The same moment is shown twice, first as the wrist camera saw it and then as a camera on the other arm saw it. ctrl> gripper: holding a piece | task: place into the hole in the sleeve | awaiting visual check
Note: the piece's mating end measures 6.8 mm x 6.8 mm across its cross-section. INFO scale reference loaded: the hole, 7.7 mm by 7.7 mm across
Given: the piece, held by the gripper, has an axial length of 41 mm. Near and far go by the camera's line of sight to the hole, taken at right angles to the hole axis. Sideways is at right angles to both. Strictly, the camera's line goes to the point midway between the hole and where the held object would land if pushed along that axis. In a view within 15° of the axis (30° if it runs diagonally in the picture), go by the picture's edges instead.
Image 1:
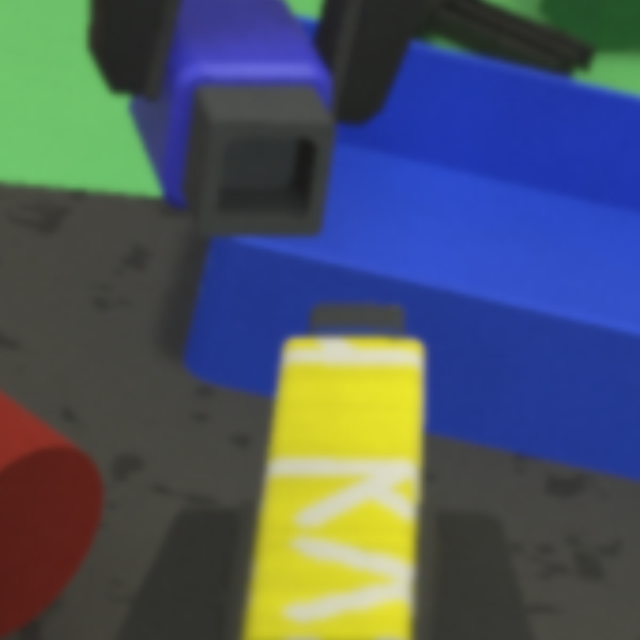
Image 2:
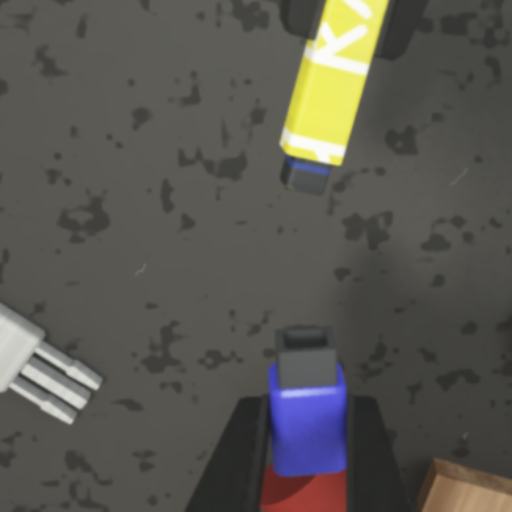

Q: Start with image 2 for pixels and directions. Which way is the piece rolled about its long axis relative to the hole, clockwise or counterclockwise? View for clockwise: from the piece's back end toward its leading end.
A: counterclockwise
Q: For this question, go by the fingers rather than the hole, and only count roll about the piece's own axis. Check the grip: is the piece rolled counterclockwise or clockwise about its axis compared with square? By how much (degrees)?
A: 0.0°
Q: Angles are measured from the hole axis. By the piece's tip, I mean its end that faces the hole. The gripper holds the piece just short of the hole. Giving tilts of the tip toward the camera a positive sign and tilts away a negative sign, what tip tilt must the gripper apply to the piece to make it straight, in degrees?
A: -1.9°
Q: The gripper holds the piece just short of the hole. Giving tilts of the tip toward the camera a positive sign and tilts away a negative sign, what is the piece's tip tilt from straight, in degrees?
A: +1.9°
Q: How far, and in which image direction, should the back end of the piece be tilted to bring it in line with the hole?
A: 16.8° to the left
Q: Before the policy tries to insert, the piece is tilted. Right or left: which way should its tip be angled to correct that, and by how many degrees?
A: Right, 16.8 degrees
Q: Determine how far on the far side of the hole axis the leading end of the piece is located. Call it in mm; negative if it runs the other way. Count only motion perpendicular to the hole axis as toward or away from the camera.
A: -1
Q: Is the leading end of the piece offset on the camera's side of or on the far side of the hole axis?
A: camera's side
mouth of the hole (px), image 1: (267, 179)
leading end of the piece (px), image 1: (357, 343)
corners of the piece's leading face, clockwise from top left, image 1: (309, 300), (404, 302), (404, 384), (310, 383)
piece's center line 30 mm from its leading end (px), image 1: (335, 584)
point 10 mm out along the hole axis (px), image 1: (295, 238)
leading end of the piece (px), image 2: (300, 187)
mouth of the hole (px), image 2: (305, 338)
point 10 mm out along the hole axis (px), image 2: (303, 286)
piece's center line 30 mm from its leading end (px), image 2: (348, 15)
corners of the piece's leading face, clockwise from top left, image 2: (278, 177), (315, 185), (324, 197), (285, 189)
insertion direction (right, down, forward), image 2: [0.01, 0.96, 0.28]
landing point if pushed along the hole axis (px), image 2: (305, 342)
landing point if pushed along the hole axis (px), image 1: (269, 164)
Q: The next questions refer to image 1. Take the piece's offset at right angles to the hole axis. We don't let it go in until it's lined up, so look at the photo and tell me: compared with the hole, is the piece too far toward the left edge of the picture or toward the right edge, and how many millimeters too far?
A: Toward the right edge, 1 mm
